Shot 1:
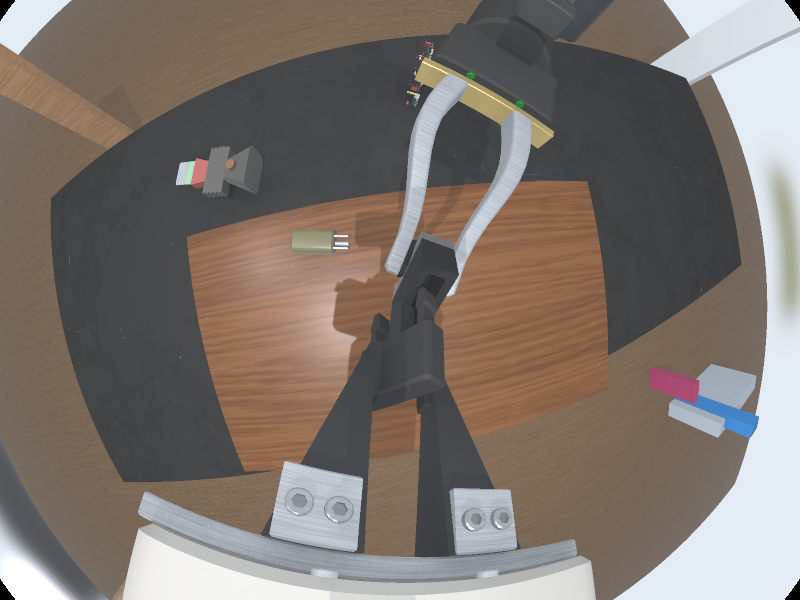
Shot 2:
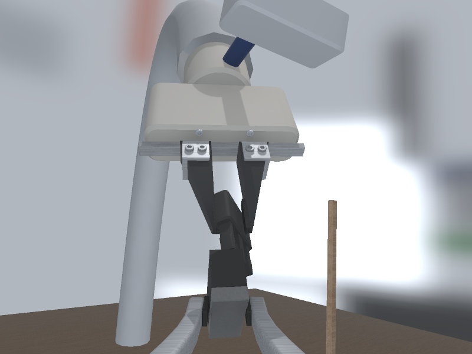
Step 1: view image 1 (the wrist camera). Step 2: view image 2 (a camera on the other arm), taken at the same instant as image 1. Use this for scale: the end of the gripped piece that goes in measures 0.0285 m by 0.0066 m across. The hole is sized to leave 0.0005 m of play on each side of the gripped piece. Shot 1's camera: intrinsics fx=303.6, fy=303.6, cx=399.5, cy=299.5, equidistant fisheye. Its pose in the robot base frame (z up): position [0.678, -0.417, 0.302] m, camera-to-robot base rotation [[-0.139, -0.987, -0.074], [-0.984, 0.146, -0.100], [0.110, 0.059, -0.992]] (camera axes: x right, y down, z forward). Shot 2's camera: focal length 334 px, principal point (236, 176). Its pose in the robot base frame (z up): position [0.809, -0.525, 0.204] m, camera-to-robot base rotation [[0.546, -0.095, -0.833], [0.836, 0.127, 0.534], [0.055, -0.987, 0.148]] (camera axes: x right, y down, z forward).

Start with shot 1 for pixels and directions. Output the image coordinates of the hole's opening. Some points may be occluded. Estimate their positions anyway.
(422, 303)
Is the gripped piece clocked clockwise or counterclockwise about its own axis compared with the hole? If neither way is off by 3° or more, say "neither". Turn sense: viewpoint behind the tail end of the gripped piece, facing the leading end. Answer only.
Clockwise
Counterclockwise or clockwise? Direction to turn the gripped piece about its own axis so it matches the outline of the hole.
Counterclockwise
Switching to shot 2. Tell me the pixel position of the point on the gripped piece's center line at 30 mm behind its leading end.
(232, 219)
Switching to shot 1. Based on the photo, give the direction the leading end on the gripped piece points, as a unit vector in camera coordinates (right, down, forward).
[0.07, -0.71, 0.70]
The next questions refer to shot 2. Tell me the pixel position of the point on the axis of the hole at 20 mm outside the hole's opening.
(220, 237)
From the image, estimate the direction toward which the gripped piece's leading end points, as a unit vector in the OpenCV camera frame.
[0.11, 0.63, -0.77]
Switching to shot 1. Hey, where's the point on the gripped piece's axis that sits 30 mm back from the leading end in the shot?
(397, 373)
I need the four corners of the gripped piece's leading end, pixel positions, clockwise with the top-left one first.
(373, 315), (423, 286), (434, 296), (385, 324)
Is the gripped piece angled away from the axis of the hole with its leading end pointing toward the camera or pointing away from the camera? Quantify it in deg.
Toward, 3.7°
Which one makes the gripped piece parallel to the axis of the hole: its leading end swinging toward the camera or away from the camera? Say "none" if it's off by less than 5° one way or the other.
none
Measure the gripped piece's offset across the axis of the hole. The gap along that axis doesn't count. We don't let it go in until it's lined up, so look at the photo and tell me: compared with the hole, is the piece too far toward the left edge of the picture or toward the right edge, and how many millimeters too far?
Toward the left edge, 7 mm
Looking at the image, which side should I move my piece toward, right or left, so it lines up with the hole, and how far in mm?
Right, 7 mm
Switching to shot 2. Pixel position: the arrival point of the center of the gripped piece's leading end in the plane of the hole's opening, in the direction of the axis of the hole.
(238, 271)
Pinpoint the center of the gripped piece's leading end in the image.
(237, 263)
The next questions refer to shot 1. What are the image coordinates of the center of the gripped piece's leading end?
(403, 306)
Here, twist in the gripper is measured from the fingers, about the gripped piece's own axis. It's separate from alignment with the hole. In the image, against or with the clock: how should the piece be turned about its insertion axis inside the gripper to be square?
against the clock
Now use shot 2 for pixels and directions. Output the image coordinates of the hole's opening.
(223, 271)
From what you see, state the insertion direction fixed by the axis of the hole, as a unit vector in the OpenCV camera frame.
[0.10, 0.69, -0.72]
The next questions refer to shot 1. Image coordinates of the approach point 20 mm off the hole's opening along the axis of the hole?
(422, 340)
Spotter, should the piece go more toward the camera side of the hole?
No
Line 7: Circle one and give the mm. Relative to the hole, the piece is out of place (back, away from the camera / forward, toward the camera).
Forward, toward the camera, 2 mm
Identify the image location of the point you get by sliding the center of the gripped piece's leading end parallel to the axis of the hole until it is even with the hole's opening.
(403, 299)
